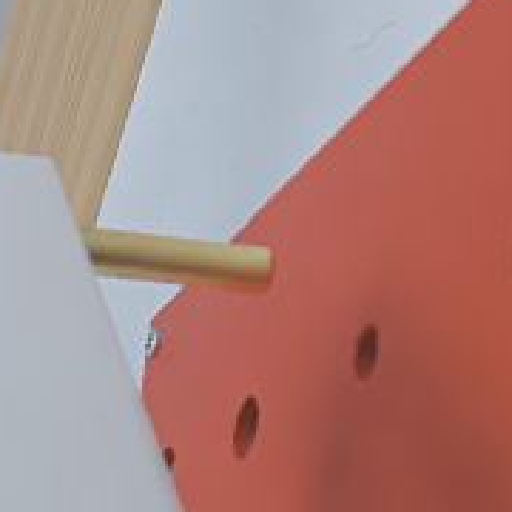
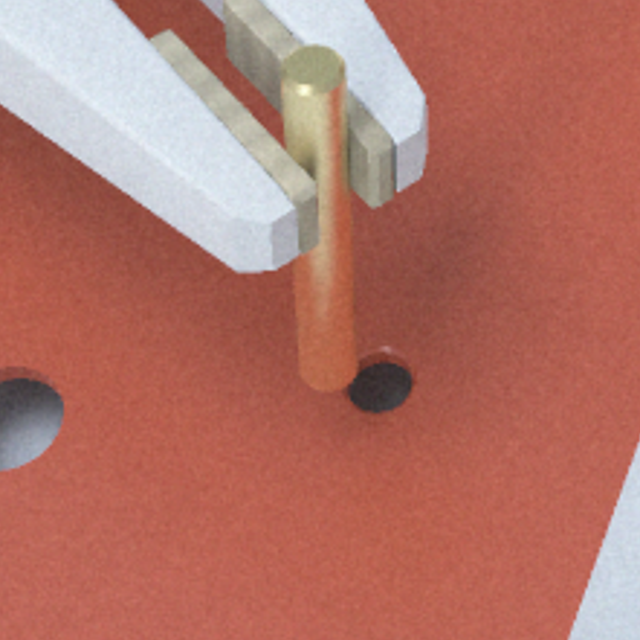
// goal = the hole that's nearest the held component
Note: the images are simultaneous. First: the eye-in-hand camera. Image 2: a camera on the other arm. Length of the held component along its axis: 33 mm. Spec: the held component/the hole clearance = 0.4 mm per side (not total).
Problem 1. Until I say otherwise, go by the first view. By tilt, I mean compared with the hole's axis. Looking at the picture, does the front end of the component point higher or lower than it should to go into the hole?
higher
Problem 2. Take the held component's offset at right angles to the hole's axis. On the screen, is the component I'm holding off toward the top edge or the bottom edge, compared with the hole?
top
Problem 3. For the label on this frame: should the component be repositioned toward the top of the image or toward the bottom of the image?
Bottom
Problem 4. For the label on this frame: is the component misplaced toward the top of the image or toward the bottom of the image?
Top
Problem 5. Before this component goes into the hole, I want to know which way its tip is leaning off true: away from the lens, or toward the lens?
Toward the lens
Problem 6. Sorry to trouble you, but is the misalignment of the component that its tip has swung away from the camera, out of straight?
No
